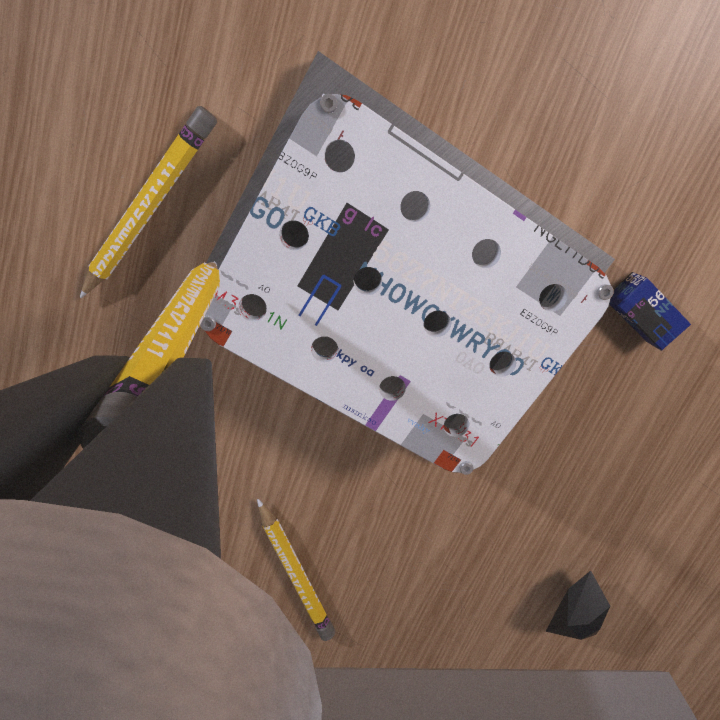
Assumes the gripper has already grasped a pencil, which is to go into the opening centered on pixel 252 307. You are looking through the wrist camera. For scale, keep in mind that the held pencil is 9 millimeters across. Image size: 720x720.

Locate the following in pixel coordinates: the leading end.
(214, 263)
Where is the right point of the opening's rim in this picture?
(266, 307)
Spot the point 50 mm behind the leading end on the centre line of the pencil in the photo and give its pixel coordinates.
(176, 327)
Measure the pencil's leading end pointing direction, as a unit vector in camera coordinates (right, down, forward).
[-0.06, -0.46, 0.89]
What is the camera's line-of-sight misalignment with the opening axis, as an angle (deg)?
18°
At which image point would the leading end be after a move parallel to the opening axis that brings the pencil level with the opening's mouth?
(223, 256)
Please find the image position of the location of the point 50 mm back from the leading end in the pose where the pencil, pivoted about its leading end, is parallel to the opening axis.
(163, 302)
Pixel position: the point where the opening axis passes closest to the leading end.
(246, 317)
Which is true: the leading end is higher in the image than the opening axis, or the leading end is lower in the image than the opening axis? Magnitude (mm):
Higher, 17.7 mm
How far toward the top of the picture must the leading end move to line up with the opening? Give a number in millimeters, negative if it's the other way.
-17.7
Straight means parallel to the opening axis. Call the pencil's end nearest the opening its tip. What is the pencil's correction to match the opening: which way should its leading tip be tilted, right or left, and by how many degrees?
Right, 2 degrees
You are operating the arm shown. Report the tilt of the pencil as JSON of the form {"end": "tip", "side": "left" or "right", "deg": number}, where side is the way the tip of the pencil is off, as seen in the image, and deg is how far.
{"end": "tip", "side": "left", "deg": 2}
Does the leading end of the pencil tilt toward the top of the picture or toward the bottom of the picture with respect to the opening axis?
Up
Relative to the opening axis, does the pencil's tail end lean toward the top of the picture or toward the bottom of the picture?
Down
